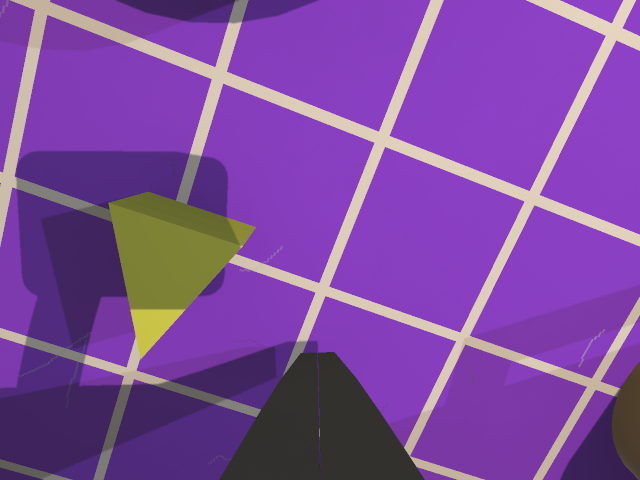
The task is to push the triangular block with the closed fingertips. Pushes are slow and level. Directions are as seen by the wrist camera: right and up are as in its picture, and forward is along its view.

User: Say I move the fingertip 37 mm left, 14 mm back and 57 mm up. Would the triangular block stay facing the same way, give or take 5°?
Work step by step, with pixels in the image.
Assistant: The push goes from (318, 367) to (191, 189).
In the image, it goes mostly up.
The center of mass is at (179, 258).
The push's line passes right of the center of mass.
Pushing up, right of the center of mass, turns it counterclockwise.
Answer: No.

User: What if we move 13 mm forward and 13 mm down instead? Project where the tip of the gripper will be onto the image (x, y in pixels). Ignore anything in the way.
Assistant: (318, 391)

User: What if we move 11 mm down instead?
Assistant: (318, 401)

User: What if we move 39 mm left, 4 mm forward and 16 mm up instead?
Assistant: (202, 316)
